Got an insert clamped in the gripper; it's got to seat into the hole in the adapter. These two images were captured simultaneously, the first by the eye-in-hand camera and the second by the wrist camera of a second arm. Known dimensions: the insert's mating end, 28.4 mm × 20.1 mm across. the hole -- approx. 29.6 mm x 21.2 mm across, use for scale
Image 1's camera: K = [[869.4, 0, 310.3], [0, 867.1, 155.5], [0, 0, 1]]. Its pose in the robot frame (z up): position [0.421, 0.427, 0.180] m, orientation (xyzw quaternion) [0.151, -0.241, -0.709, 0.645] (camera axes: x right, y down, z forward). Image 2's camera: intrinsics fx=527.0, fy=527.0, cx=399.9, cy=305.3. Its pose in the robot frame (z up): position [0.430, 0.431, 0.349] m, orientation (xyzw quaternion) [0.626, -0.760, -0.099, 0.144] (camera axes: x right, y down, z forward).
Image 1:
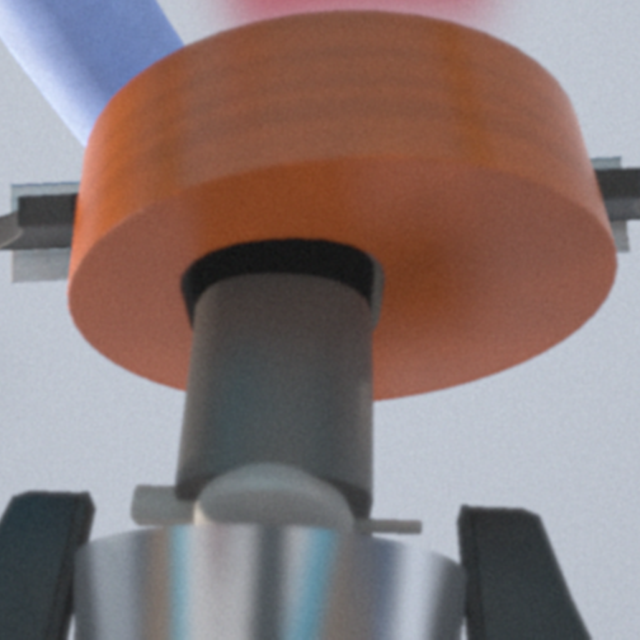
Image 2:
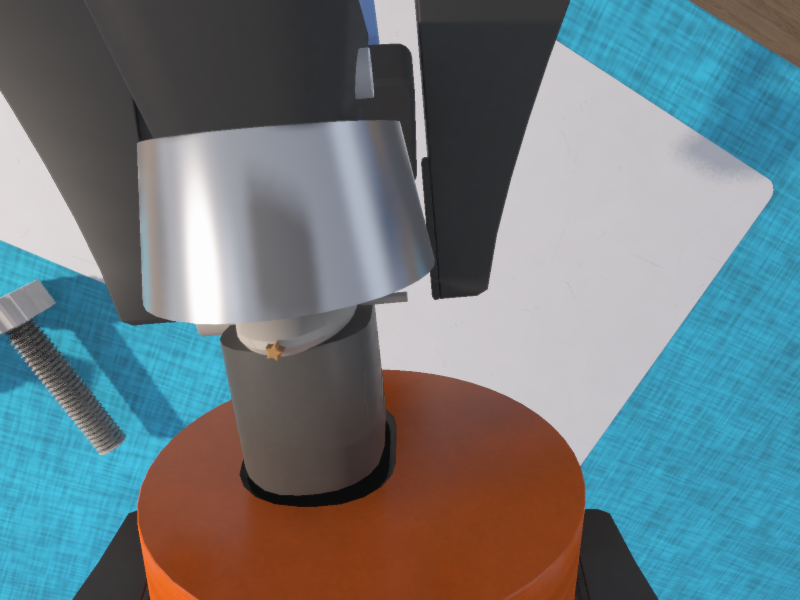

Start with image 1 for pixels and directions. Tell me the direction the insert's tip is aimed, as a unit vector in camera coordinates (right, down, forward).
[0.04, -0.82, 0.58]
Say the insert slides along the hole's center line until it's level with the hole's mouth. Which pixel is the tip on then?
[285, 312]
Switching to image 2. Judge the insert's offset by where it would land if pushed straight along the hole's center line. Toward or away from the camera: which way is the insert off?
Toward the camera
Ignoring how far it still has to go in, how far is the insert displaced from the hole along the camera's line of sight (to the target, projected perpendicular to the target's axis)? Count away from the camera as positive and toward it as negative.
-2.1 mm
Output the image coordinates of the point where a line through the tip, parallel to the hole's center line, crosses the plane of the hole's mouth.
[322, 450]
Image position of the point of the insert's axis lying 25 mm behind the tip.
[299, 285]
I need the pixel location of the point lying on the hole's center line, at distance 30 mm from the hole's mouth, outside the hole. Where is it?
[315, 259]
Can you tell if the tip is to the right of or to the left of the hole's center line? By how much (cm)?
0.03 cm left
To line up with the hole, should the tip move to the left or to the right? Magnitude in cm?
0.03 cm right
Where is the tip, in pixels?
[322, 439]
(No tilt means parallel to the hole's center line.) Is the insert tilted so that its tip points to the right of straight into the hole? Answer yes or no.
yes
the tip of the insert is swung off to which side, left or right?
right
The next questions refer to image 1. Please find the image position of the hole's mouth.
[284, 305]
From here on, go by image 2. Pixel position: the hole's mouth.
[324, 442]
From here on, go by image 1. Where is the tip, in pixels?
[286, 326]
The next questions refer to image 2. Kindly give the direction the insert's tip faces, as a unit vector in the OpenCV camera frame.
[0.09, 0.95, 0.29]
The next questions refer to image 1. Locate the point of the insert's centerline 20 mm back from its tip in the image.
[276, 502]
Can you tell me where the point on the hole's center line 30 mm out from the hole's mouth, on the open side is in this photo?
[294, 583]
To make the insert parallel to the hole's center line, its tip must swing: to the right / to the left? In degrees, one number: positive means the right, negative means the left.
-5.1
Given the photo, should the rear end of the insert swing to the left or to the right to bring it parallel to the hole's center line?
Right
